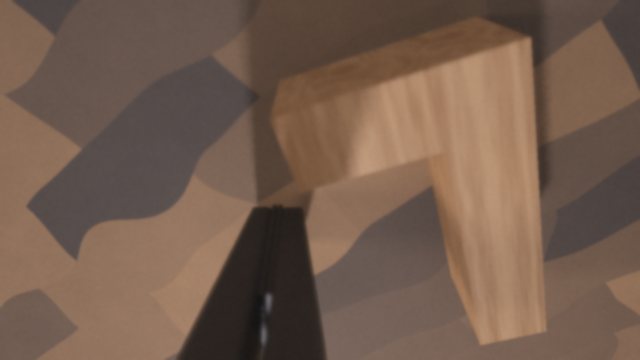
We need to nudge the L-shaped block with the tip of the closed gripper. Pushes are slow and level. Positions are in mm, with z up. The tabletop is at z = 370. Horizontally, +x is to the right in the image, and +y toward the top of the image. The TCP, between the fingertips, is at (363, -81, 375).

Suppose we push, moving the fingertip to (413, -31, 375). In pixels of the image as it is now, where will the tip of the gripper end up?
(483, 56)

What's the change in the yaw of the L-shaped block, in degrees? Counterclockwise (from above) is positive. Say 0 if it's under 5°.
-32
